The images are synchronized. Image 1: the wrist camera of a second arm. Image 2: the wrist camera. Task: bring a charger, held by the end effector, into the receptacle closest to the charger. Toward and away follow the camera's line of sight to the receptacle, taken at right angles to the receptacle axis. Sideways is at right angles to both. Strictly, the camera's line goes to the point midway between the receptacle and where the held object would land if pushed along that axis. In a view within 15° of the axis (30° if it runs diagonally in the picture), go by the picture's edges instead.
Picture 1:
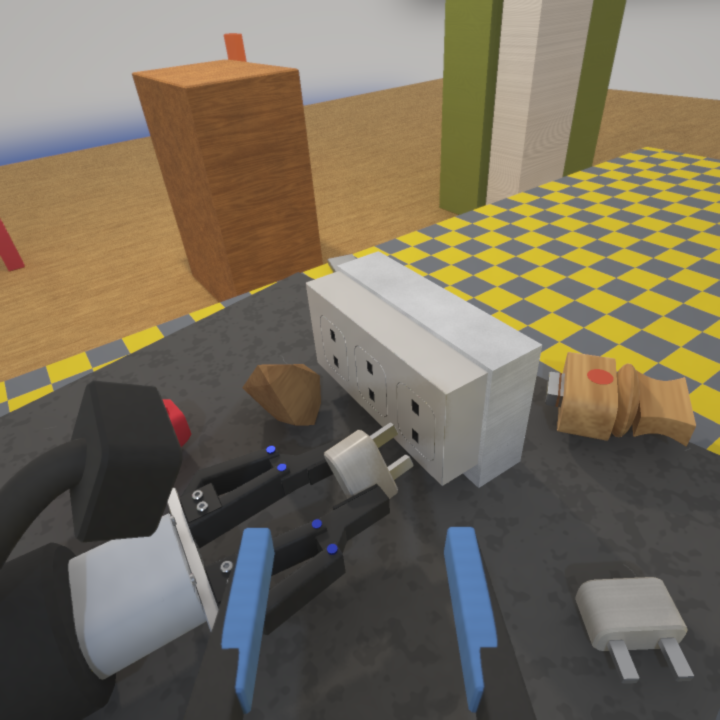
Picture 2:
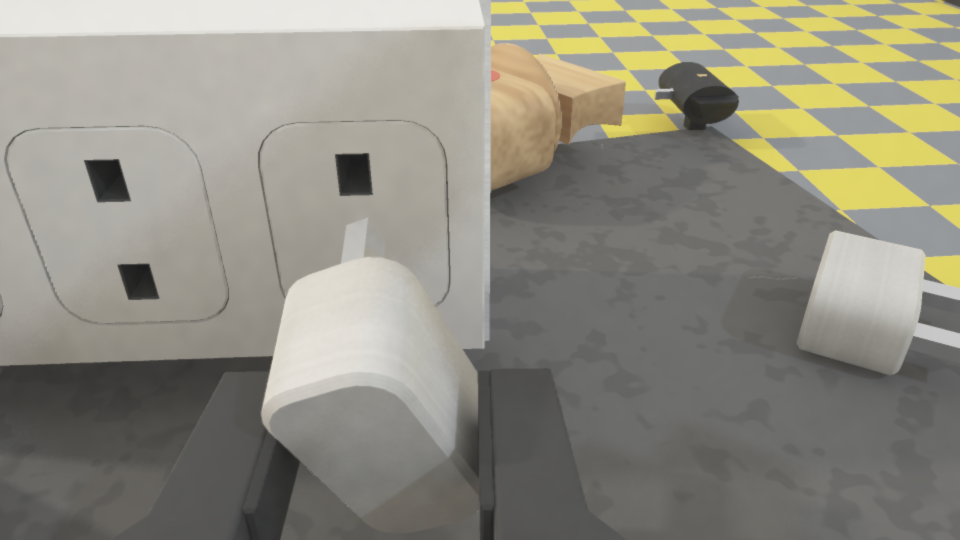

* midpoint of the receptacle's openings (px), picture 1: (415, 422)
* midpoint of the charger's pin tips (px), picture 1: (402, 444)
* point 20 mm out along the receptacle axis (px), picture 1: (386, 437)
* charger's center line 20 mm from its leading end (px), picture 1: (372, 464)
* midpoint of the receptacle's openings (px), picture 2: (359, 227)
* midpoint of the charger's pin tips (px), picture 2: (395, 276)
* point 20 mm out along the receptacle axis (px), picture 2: (349, 284)
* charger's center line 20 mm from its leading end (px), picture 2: (389, 363)
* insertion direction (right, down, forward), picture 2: [-0.05, -0.54, 0.84]
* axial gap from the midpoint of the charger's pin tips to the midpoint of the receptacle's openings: 14 mm
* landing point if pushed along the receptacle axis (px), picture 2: (398, 236)
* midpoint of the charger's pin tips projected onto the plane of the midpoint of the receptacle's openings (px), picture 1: (423, 432)
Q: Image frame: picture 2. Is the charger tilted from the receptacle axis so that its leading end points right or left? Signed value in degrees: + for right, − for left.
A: -1.3
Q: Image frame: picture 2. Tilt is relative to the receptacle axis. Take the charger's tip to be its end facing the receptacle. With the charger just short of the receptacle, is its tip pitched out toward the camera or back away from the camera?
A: Out toward the camera
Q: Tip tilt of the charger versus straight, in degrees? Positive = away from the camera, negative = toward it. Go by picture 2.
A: -10.4°
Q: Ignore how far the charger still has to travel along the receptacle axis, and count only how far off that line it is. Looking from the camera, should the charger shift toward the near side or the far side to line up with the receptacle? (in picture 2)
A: Near side
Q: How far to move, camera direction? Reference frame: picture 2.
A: 1 mm toward the camera.
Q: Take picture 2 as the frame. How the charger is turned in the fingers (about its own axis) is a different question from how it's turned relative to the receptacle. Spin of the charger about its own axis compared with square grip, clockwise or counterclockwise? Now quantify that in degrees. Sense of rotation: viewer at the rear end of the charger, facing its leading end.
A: counterclockwise, 21.7°
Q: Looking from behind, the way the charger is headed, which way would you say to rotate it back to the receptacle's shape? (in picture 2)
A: Clockwise.
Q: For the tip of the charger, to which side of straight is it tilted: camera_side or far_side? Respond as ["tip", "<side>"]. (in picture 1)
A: ["tip", "camera_side"]
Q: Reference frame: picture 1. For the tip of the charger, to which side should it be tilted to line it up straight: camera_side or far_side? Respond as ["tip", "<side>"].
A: ["tip", "far_side"]
